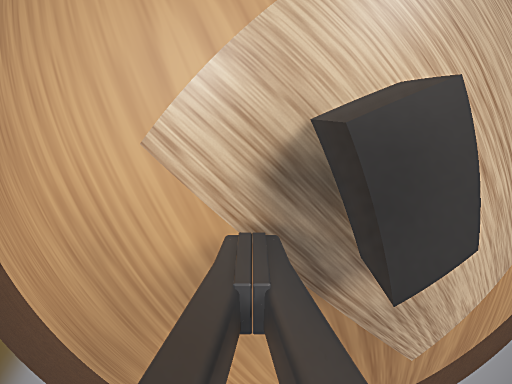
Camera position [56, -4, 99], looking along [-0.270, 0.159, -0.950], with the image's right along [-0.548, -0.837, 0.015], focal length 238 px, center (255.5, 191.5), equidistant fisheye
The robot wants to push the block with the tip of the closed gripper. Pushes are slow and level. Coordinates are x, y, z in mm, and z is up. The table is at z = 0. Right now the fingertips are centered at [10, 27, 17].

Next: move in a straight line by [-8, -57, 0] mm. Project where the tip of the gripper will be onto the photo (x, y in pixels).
[379, 199]

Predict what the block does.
It slides along with almost no turn.
